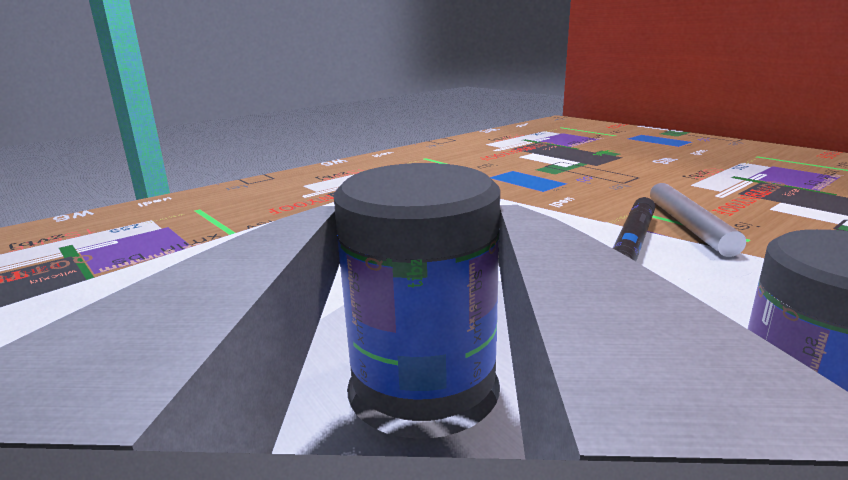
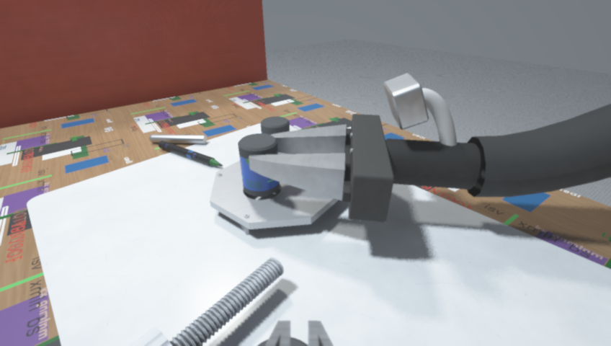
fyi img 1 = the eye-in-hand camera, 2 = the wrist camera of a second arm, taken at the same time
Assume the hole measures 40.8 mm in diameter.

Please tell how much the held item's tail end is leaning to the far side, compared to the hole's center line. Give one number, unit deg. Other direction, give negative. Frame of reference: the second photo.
0
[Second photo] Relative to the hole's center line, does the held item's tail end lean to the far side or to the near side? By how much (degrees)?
0 degrees
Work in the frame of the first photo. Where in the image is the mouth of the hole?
(423,383)
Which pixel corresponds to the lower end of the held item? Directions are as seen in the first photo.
(423,376)
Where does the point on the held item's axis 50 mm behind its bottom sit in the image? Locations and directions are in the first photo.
(417,199)
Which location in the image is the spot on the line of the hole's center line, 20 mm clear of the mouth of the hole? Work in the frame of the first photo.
(421,319)
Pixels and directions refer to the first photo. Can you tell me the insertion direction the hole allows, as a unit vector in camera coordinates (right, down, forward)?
[0.02, 0.93, 0.38]
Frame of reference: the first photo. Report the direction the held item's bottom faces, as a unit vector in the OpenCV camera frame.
[0.03, 0.92, 0.38]
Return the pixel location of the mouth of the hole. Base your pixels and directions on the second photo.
(262,188)
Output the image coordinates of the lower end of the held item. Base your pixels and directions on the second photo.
(261,187)
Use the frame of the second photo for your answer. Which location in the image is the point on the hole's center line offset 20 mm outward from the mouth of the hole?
(260,172)
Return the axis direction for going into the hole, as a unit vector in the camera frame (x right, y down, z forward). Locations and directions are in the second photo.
[0.02, 0.85, 0.52]
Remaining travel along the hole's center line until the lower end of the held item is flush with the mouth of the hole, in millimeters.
2 mm
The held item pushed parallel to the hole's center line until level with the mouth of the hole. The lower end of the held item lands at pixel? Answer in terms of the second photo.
(261,188)
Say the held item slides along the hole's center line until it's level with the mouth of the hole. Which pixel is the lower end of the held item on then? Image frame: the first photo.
(423,382)
